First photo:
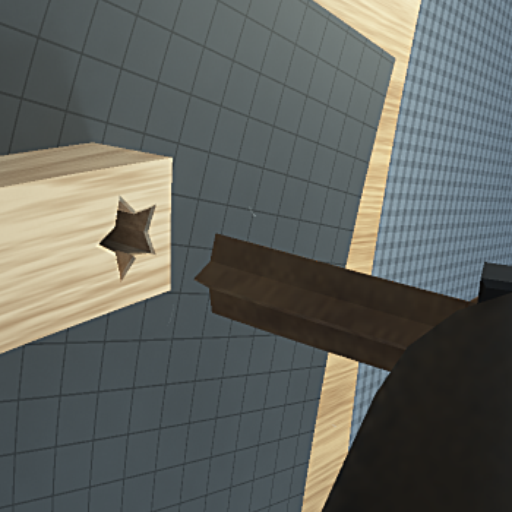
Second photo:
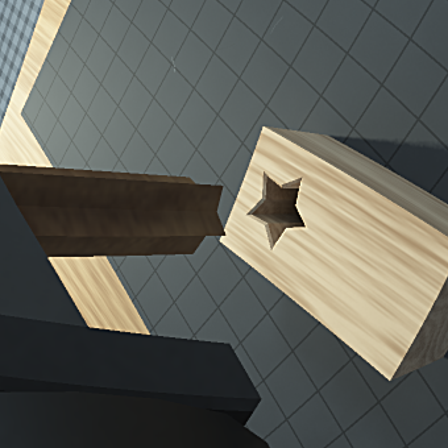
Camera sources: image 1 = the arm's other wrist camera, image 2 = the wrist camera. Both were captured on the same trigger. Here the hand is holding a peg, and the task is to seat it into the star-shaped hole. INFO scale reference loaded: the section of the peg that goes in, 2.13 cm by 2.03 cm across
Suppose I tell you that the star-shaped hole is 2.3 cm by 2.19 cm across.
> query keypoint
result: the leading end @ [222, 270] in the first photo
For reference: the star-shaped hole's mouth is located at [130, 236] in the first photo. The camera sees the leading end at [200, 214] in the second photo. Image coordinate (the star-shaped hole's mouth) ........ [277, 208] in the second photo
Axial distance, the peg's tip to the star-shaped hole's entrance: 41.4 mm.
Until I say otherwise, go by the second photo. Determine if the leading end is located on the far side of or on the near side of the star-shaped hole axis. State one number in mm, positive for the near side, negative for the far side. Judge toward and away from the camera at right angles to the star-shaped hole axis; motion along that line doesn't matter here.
3.8
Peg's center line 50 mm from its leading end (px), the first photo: [385, 319]
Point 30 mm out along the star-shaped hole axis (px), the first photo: [201, 257]
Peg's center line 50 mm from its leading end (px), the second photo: [52, 210]
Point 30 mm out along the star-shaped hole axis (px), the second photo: [217, 208]
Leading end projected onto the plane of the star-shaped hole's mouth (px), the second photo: [287, 213]
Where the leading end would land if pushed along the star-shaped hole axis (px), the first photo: [120, 240]
